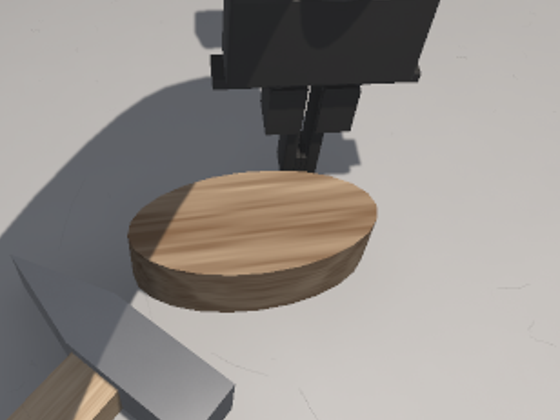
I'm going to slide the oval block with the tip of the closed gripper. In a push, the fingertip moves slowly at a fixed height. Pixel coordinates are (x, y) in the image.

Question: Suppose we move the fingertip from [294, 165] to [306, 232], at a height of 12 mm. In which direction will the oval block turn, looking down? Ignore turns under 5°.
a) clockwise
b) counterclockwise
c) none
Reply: a
